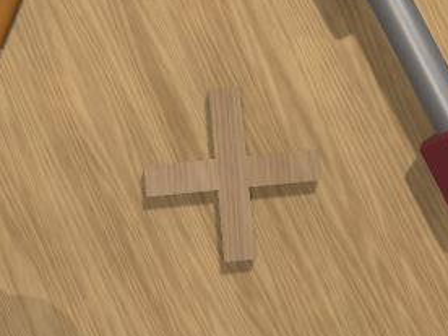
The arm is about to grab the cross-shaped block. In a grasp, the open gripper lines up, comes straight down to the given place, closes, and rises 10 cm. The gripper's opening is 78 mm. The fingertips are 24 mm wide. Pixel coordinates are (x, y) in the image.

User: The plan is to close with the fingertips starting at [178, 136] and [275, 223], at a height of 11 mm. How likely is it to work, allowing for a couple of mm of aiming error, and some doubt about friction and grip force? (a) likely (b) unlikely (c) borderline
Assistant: c
